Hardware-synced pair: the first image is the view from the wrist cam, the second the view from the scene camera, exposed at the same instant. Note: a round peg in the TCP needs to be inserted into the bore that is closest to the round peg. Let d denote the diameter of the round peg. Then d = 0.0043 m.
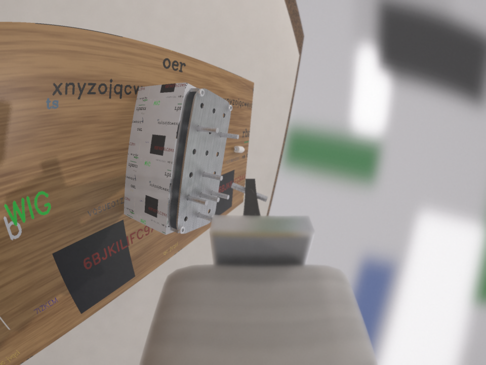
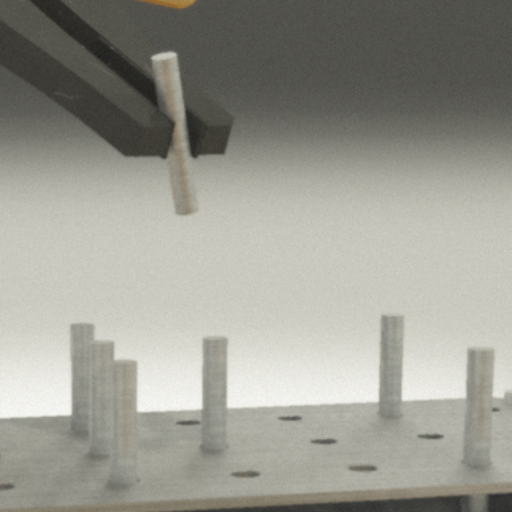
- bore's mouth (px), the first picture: [191, 174]
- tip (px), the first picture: [232, 185]
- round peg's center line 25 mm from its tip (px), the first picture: [263, 198]
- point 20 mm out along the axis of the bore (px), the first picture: [211, 179]
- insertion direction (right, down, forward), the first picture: [-0.91, -0.20, 0.37]
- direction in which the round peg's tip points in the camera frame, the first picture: [-0.92, -0.38, 0.12]
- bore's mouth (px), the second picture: [187, 422]
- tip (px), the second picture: [186, 211]
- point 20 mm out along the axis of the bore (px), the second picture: [188, 312]
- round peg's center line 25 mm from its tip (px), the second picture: [166, 72]
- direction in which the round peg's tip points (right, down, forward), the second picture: [0.16, 0.89, 0.43]
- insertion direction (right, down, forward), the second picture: [0.01, 0.98, 0.18]
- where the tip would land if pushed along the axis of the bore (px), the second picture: [186, 423]
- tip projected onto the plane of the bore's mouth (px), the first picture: [191, 175]
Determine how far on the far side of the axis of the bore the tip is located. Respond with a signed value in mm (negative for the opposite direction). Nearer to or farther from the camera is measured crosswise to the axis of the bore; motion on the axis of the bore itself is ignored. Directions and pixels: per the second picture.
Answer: -0.5
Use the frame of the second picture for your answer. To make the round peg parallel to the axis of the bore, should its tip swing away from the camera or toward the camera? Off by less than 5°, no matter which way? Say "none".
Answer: toward
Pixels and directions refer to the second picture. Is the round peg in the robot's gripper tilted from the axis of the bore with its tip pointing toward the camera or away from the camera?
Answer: away
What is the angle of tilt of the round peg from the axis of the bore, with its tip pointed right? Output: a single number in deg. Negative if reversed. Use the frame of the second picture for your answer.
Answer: +8
